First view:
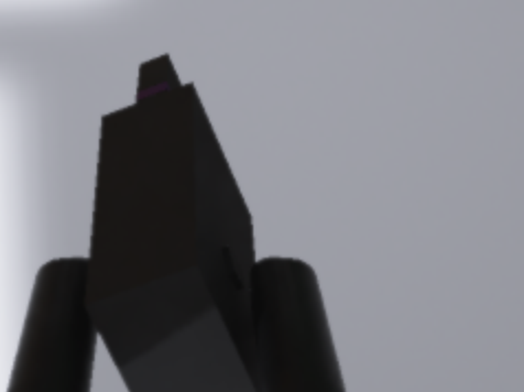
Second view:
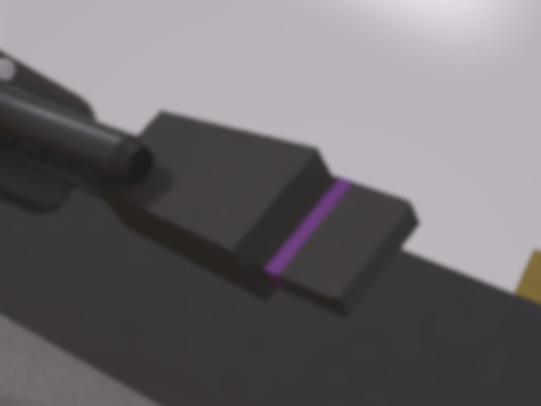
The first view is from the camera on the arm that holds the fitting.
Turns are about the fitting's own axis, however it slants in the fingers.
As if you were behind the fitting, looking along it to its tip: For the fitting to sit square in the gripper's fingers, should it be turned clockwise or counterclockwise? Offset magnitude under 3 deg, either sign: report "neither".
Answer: clockwise
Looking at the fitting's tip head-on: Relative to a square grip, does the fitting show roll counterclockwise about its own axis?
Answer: no
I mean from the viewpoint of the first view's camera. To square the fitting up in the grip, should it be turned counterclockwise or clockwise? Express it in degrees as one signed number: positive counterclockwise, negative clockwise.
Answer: -22
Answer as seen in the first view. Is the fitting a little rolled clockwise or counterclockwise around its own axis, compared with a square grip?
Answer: counterclockwise
